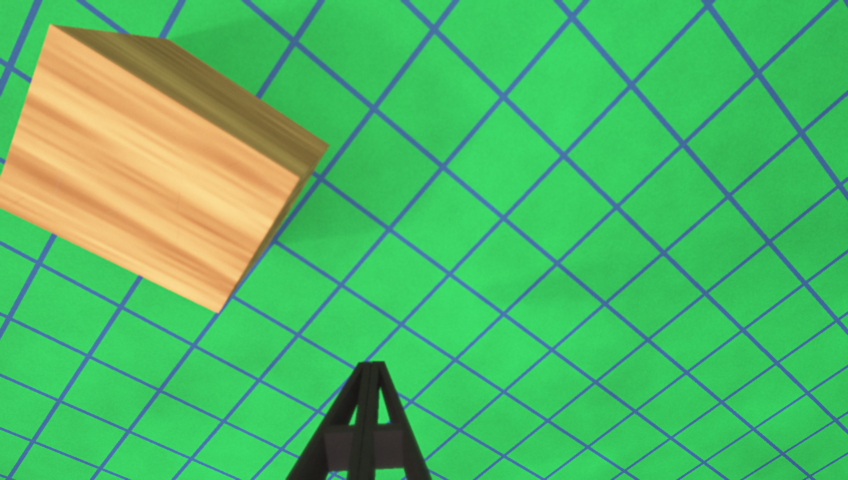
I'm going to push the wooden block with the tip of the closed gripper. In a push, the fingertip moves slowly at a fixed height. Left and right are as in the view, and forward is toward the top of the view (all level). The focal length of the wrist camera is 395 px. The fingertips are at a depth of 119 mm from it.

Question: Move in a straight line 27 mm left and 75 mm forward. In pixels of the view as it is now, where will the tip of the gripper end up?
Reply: (231, 111)

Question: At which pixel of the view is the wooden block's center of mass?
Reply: (192, 168)

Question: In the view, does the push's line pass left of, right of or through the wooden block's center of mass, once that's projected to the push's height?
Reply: Right of it

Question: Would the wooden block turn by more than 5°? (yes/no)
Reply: yes

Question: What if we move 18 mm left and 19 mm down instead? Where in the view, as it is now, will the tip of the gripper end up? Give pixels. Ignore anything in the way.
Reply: (323, 333)
